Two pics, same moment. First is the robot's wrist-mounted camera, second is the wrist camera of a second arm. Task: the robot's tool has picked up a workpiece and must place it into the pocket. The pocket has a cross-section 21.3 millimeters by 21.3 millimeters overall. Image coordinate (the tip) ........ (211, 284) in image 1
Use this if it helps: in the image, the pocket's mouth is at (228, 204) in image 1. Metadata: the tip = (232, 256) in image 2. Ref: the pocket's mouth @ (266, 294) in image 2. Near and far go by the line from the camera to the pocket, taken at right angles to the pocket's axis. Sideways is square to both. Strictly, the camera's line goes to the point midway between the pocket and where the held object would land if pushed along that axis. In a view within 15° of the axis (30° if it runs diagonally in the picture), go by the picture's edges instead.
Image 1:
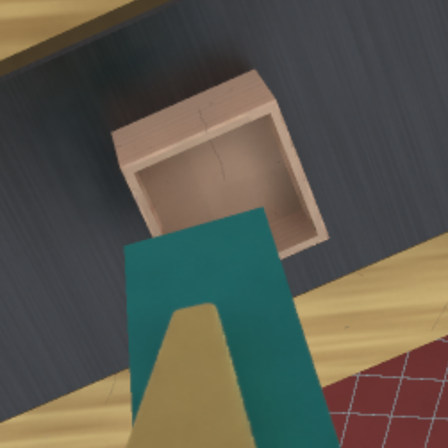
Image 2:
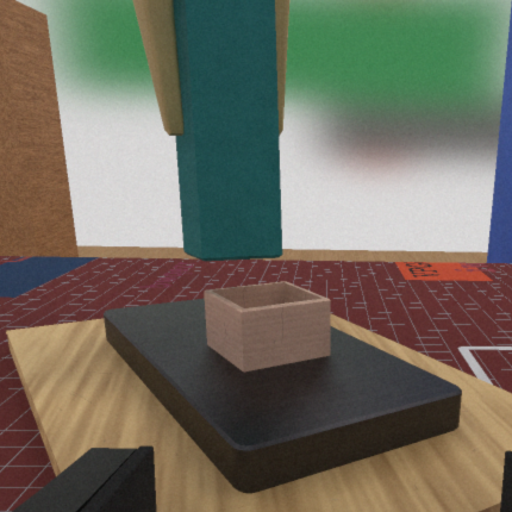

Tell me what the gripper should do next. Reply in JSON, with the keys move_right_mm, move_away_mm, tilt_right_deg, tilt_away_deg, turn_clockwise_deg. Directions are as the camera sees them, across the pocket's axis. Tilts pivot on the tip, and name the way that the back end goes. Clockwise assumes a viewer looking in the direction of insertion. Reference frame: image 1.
{"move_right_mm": 6.5, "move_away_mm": -6.2, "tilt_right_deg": 4, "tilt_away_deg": 1, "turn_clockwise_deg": -6}

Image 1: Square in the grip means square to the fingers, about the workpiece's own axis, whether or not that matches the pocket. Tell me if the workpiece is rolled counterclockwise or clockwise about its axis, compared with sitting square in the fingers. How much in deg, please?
0°
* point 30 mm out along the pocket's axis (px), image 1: (271, 302)
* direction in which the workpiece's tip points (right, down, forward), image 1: [-0.04, -0.42, 0.91]
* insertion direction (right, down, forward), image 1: [-0.11, -0.41, 0.91]
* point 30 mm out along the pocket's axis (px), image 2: (262, 172)
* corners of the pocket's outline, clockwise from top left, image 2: (211, 290), (284, 282), (322, 298), (244, 308)
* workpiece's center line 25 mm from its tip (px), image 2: (226, 153)
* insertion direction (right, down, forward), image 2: [-0.02, 0.94, 0.33]
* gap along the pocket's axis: 9 mm
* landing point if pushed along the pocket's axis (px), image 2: (233, 291)
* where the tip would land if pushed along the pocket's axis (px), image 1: (201, 256)
